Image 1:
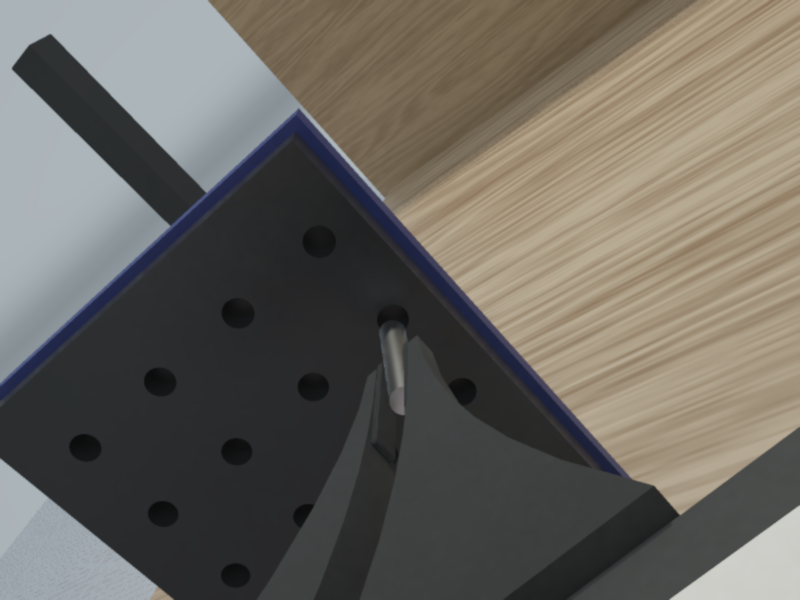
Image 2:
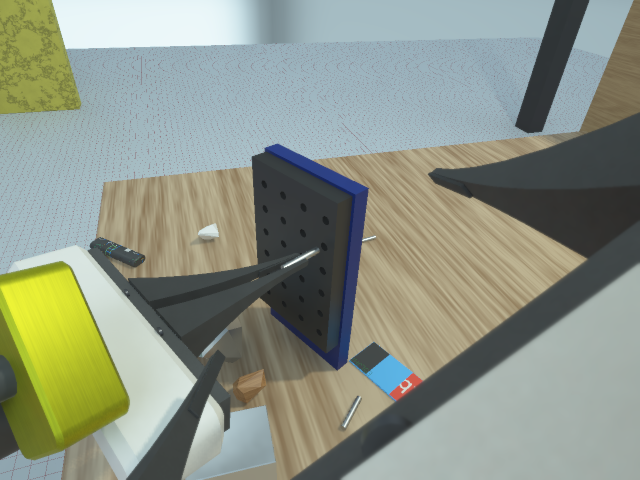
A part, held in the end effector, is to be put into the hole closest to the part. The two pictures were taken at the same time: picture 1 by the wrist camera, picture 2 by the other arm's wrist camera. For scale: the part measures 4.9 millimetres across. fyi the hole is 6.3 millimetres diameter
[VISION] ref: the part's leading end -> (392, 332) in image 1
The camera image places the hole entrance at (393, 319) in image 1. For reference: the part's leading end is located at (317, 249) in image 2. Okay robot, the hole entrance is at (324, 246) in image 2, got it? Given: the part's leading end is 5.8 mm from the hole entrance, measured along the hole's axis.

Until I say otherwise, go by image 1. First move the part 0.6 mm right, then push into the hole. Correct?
Yes. It's already straight, so go ahead.
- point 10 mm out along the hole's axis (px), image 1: (396, 338)
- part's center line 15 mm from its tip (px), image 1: (398, 363)
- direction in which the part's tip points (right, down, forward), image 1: [-0.07, -0.32, 0.95]
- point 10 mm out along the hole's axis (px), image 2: (313, 252)
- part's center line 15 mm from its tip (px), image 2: (300, 259)
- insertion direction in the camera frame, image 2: [0.71, -0.38, 0.59]
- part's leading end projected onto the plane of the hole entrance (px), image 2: (323, 246)
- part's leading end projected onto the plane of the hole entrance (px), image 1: (390, 321)
